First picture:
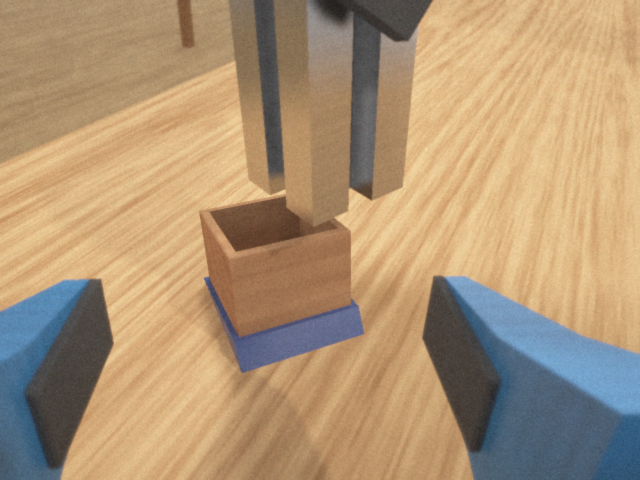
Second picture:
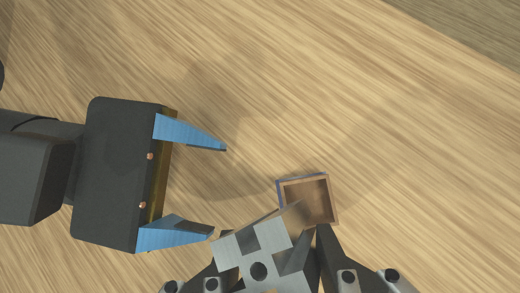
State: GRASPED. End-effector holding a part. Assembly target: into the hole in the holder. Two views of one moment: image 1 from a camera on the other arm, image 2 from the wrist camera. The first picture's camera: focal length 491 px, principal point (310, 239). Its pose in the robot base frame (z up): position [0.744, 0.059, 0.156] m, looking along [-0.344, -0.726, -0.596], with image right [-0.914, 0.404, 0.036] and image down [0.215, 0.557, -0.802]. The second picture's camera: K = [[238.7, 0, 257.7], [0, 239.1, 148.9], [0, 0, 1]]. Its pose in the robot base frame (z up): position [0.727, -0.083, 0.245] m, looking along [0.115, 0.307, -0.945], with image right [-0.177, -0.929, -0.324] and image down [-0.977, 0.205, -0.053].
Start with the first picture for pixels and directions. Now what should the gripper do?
Tilt the part's back end 9° further from the camera, pivoting on its tip. Roll it 12° clockwise, as seen from its back end. Shift the part 16 mm to the left and 8 mm further from the camera. Then slide it straight in.
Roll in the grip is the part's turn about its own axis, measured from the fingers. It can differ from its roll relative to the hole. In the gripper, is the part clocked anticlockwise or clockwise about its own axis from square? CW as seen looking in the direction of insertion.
anticlockwise
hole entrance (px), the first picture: (270, 219)
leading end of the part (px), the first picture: (324, 183)
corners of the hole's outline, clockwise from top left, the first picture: (208, 211), (297, 193), (338, 228), (235, 252)
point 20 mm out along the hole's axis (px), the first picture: (265, 154)
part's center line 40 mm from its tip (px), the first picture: (322, 27)
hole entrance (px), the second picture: (308, 203)
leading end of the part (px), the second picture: (292, 227)
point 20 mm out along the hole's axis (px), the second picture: (310, 207)
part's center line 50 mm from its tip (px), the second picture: (275, 250)
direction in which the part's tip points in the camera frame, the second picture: [0.30, 0.11, 0.95]
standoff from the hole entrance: 14 mm
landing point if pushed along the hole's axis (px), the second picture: (292, 223)
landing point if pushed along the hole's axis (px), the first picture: (325, 228)
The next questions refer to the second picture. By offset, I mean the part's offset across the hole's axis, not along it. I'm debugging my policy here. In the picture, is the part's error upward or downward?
Downward
